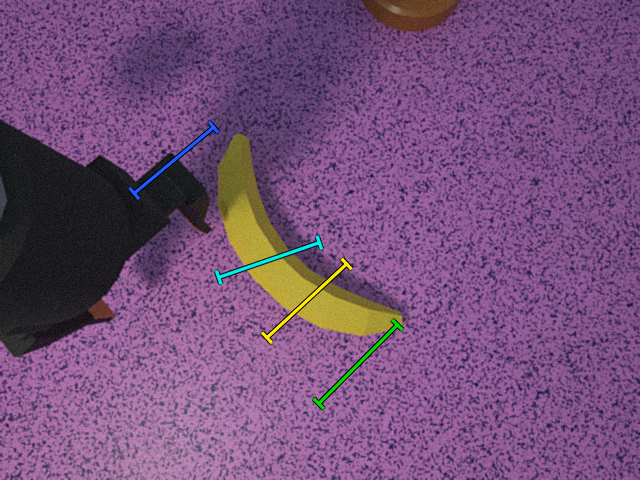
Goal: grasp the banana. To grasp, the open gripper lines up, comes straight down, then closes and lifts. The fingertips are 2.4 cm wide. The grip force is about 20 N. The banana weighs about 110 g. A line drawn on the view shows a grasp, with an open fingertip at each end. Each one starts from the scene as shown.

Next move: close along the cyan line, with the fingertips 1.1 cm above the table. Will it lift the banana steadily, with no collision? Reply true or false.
true

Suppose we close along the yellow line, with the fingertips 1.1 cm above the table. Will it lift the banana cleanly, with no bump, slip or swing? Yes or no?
Yes
